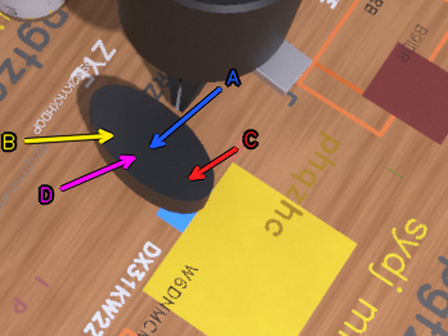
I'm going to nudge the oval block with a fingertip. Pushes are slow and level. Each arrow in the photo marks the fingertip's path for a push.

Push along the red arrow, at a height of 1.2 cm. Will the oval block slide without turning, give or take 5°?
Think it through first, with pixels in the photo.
The push goes from (235, 149) to (191, 177).
In the photo, it goes mostly left.
The center of mass is at (150, 150).
The push's line passes below the center of mass.
Pushing left, below the center of mass, turns it clockwise.
Answer: No
